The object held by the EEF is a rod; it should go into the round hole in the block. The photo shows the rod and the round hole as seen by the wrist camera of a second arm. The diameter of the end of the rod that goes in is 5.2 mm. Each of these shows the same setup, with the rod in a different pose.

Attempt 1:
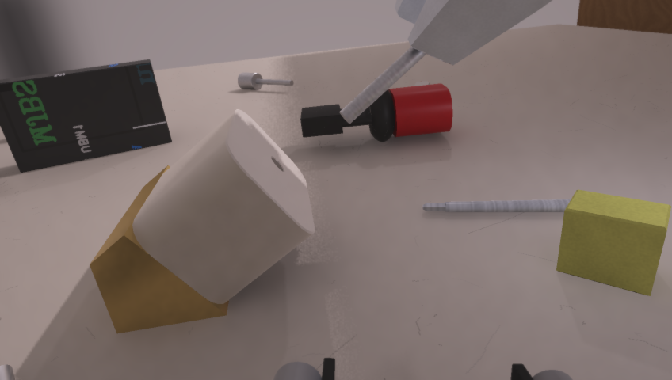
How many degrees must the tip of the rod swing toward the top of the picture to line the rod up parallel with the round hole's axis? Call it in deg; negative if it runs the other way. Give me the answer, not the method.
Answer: 2
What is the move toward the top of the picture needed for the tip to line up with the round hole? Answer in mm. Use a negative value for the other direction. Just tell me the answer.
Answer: 2.4
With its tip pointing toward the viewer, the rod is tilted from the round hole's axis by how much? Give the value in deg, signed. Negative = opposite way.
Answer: 10
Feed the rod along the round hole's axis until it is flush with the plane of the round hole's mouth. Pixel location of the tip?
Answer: (283, 168)
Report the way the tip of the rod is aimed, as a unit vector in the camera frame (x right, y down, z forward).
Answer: [-0.74, 0.67, -0.01]
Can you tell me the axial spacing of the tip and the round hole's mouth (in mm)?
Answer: 26.9

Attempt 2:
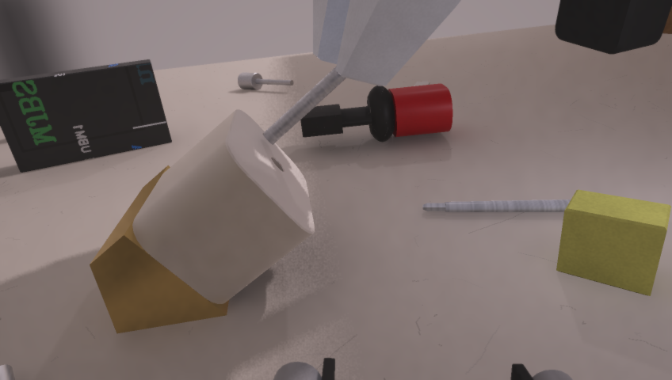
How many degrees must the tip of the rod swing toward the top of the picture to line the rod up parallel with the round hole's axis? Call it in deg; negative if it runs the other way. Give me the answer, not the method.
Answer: 2
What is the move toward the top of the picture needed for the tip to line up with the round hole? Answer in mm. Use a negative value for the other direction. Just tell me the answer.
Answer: -8.5
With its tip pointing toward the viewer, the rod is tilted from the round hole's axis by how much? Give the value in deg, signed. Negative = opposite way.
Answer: 6
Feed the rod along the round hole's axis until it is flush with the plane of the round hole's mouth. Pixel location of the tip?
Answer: (264, 142)
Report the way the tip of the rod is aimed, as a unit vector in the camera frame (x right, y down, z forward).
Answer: [-0.75, 0.66, 0.06]
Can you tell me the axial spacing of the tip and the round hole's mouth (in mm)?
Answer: 1.5

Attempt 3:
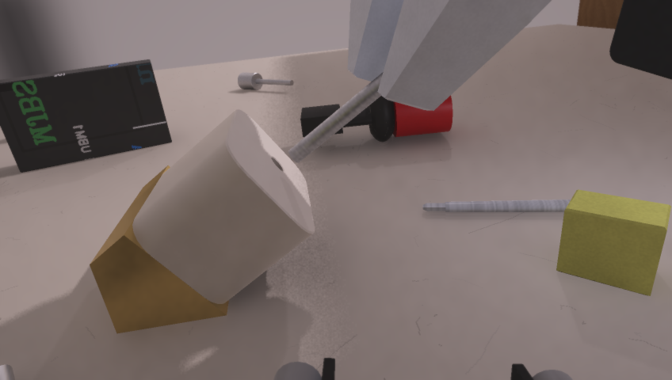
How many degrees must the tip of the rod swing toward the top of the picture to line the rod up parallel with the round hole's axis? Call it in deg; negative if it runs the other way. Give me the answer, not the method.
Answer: 0
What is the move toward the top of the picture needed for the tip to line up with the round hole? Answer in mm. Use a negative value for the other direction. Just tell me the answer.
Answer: 1.5
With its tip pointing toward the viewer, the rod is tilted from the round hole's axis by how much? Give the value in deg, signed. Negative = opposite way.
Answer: -7
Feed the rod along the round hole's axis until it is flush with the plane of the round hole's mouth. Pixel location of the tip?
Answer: (279, 168)
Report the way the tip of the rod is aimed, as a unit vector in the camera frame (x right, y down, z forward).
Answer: [-0.76, 0.59, 0.27]
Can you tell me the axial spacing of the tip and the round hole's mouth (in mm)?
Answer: 6.2

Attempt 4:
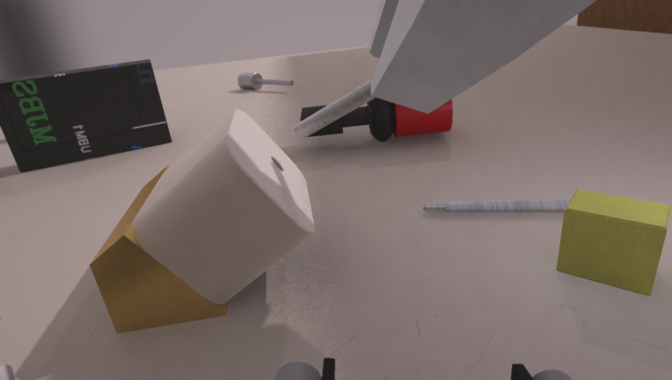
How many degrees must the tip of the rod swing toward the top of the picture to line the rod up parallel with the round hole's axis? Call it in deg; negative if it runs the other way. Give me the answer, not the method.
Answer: -9
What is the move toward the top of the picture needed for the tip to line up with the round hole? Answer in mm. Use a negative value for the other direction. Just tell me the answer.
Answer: -3.6
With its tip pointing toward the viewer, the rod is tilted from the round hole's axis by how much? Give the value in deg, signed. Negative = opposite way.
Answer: -20
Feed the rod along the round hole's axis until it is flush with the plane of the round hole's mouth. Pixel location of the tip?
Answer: (269, 156)
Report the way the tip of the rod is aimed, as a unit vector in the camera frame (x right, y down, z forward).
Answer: [-0.80, 0.39, 0.46]
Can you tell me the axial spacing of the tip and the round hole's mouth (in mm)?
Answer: 12.6

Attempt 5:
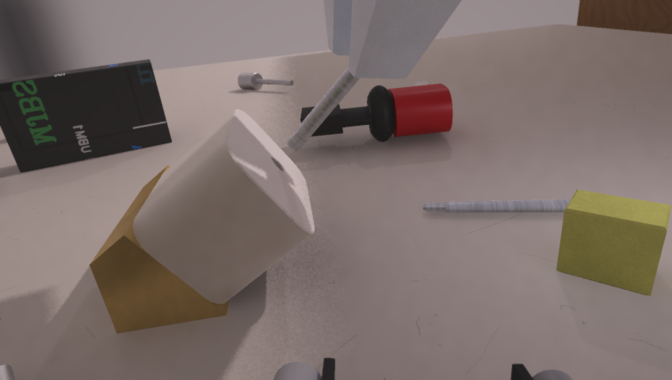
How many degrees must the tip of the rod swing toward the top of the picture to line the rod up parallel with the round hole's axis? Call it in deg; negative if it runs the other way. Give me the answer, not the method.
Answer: 10
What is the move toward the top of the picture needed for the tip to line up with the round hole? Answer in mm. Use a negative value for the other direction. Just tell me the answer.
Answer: -1.5
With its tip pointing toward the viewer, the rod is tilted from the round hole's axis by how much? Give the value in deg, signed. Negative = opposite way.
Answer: -6
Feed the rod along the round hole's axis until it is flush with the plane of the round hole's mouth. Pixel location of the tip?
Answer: (276, 159)
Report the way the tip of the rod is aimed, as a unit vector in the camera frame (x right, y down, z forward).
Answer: [-0.65, 0.71, 0.28]
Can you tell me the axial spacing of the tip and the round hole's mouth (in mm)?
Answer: 7.1

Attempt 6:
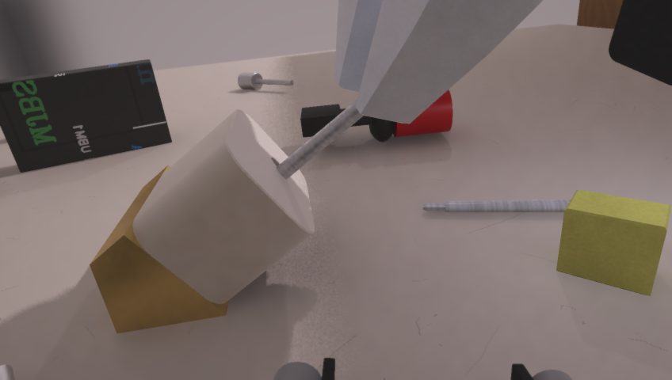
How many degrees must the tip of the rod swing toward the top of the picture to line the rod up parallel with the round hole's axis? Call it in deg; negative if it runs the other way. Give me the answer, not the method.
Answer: 0
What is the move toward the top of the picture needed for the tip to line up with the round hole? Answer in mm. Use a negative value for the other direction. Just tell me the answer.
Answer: 3.1
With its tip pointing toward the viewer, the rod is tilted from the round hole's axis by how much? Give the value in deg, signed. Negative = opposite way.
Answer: 2
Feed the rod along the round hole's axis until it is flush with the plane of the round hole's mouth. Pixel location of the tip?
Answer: (281, 173)
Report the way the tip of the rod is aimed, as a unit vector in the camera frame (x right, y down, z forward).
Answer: [-0.77, 0.63, 0.12]
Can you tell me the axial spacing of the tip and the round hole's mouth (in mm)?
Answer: 0.2

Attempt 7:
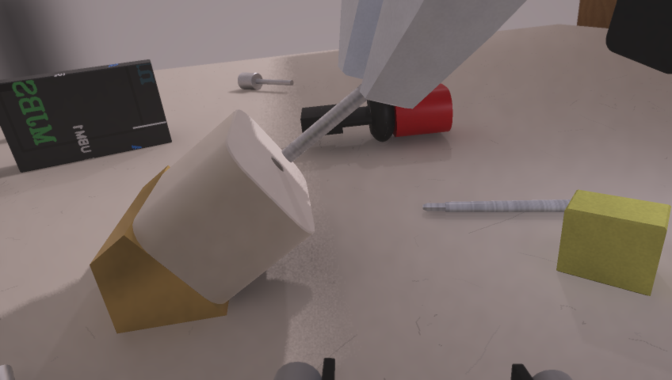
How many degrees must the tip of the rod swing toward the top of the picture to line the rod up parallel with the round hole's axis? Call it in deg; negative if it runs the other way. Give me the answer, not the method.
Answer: 0
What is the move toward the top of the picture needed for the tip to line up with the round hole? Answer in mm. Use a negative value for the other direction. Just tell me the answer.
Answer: 0.0
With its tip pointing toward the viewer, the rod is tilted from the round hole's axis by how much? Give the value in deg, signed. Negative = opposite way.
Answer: 0
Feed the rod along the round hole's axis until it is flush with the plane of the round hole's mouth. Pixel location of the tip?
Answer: (277, 164)
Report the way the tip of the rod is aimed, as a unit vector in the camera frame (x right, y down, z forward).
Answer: [-0.77, 0.62, 0.15]
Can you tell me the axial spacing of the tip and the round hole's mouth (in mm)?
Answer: 3.9

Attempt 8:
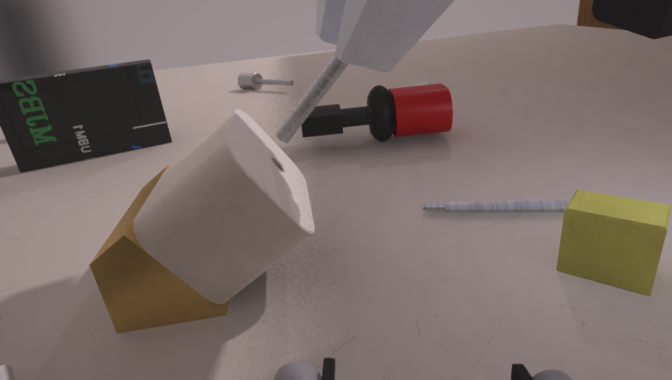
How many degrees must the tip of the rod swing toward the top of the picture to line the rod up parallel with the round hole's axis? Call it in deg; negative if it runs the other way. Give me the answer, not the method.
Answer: 12
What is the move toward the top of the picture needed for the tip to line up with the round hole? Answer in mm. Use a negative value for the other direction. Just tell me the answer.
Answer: -5.8
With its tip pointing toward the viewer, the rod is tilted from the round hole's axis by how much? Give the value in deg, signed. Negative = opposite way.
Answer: -7
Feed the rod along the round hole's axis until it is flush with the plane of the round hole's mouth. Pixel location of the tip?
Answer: (268, 148)
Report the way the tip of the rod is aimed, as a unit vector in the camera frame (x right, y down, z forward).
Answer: [-0.62, 0.73, 0.30]
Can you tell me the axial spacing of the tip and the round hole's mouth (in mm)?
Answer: 5.8
